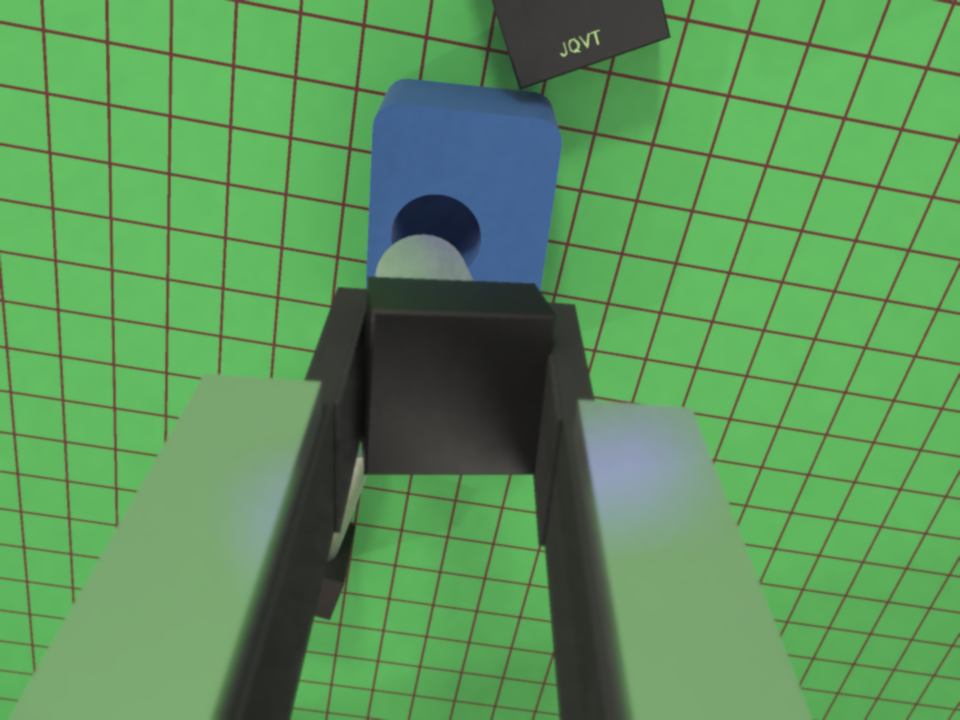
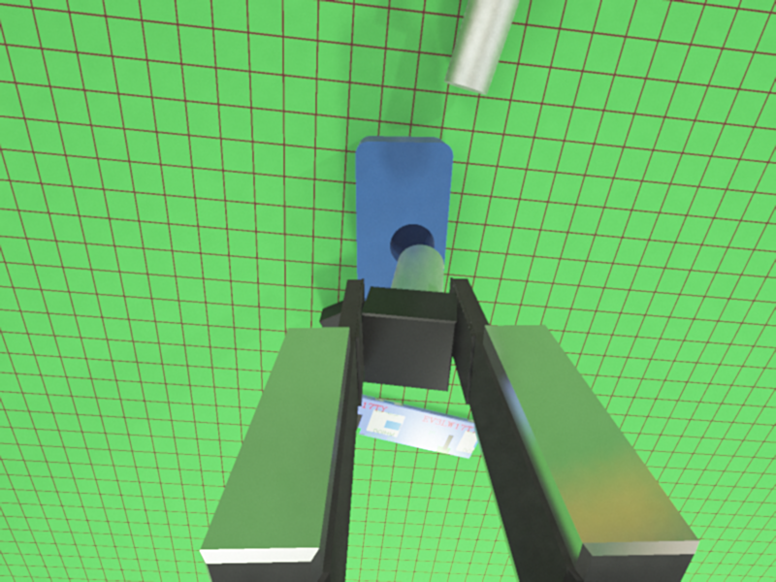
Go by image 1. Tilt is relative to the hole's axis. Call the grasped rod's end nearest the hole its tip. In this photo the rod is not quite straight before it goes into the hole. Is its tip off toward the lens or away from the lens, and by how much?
Away from the lens, 7°
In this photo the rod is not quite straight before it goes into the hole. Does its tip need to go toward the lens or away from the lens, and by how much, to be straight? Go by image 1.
Toward the lens, 7°
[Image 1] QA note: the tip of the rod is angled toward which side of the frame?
Left
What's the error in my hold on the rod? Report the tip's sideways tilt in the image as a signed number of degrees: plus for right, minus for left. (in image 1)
-8°
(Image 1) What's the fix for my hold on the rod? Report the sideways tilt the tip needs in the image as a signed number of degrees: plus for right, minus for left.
8°
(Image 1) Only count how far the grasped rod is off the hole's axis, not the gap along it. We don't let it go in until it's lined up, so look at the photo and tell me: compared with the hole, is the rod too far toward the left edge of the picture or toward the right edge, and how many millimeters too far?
Toward the left edge, 1.8 mm
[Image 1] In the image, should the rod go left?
No
